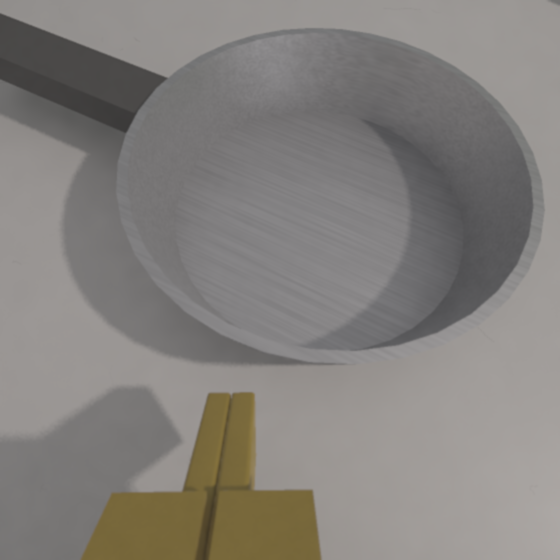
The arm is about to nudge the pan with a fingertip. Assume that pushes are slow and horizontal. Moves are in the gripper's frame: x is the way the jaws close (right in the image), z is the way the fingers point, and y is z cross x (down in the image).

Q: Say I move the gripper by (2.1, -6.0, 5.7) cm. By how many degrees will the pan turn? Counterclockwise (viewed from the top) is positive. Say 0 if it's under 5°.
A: 0

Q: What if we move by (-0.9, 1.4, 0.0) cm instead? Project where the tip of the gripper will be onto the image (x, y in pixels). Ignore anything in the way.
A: (201, 469)

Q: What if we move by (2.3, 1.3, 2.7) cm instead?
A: (312, 404)
